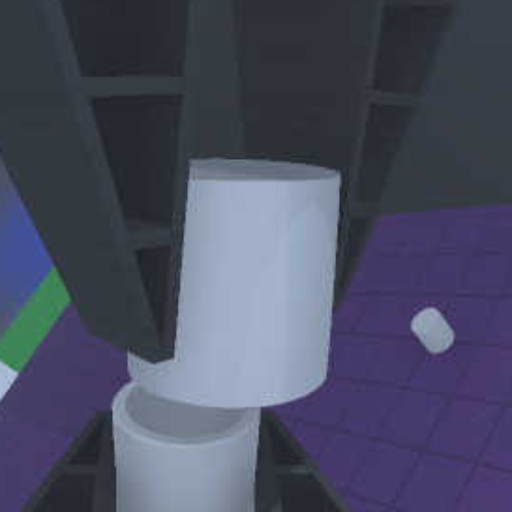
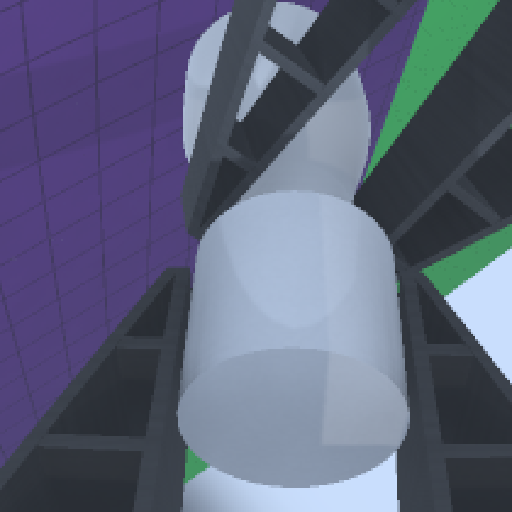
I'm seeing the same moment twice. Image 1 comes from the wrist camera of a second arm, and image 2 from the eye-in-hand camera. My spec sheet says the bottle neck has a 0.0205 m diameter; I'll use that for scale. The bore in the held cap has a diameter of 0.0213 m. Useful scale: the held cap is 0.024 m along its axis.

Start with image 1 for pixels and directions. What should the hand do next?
Tilt the held cap's rear end 7° nearer to the camera, pivoting on its leading end. Shift the held cap 5 mm to the left and 6 mm further from the camera. Then push it straight on.
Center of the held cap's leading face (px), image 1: x=227, y=366
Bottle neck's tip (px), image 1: x=186, y=402
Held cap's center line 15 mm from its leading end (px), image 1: x=229, y=247
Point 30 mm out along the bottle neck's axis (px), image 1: x=187, y=187
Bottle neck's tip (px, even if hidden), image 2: x=290, y=272
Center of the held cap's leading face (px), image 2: x=295, y=266
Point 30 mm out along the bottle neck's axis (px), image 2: x=305, y=436
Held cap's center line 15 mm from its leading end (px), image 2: x=294, y=358
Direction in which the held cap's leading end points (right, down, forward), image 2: [0.02, -0.71, 0.70]
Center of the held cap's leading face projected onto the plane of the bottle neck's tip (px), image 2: x=290, y=224
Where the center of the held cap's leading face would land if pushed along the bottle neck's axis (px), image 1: x=224, y=428
